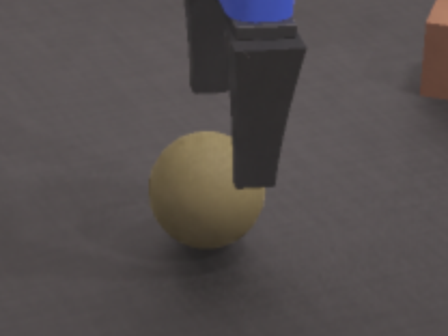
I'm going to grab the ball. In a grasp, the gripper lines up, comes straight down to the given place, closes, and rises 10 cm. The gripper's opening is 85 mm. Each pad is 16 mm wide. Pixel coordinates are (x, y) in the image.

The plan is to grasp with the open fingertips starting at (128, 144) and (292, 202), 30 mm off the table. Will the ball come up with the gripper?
Yes.
